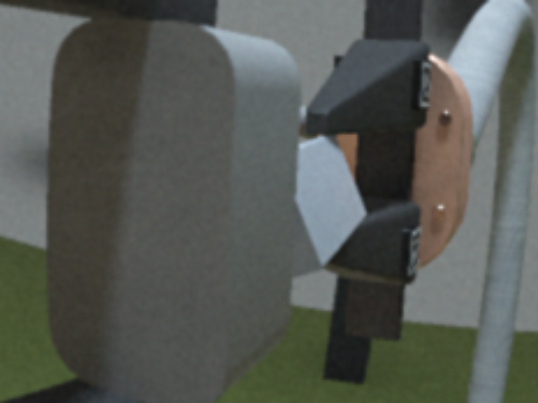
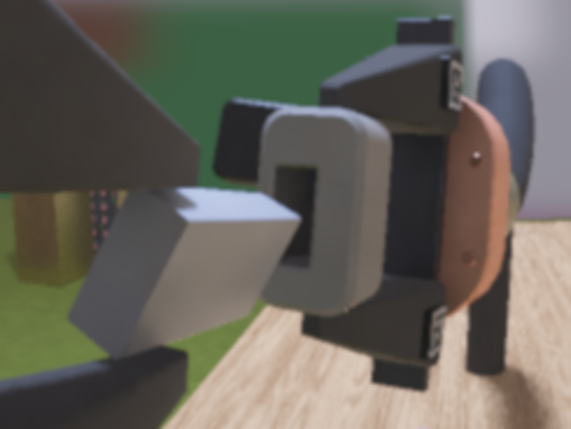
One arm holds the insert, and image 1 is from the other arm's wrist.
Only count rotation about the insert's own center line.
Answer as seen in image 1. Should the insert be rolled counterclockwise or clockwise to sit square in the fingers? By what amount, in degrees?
clockwise, 24.5 degrees
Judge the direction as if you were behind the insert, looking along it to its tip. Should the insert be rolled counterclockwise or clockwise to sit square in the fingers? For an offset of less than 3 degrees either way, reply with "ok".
counterclockwise
